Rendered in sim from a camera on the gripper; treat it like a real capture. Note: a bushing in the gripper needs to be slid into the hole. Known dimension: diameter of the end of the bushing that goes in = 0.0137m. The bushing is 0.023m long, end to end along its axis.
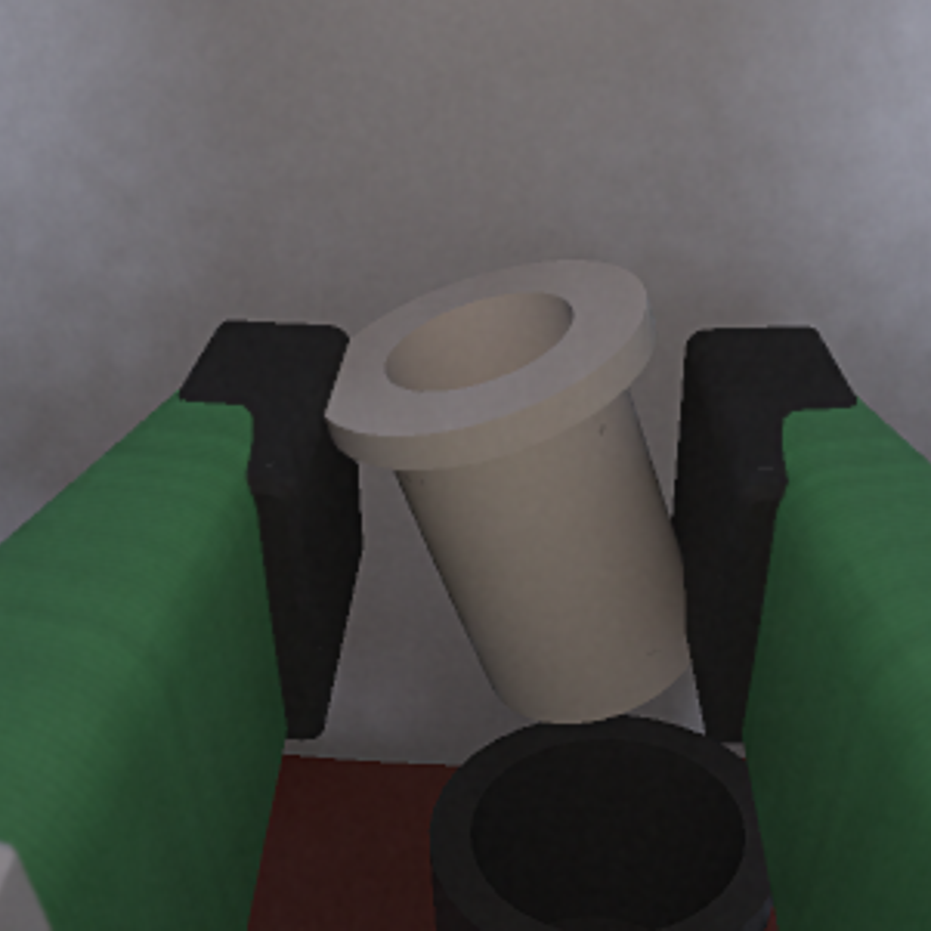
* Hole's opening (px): (608, 830)
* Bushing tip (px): (593, 644)
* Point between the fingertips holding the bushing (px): (517, 451)
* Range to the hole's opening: 7.7 cm
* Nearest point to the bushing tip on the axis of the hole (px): (619, 704)
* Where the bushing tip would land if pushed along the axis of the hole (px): (585, 771)
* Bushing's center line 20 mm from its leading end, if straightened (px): (608, 368)
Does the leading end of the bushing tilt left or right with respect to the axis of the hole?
Right
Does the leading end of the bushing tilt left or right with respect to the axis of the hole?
Right
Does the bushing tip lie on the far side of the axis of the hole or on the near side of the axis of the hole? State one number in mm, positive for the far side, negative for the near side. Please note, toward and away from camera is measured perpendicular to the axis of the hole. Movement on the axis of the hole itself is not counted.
+5.4
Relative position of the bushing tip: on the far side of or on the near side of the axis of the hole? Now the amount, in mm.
Far side, 5.4 mm
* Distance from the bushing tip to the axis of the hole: 5.7 mm
